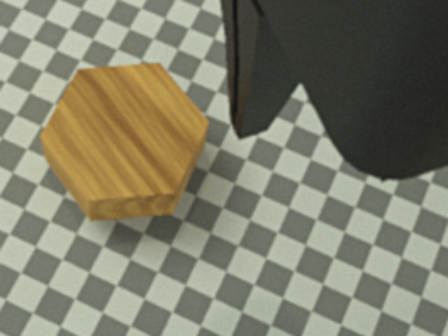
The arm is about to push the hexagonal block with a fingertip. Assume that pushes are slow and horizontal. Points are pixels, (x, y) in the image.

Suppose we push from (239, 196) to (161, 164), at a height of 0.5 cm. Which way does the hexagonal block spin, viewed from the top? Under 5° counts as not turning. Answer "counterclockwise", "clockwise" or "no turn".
no turn
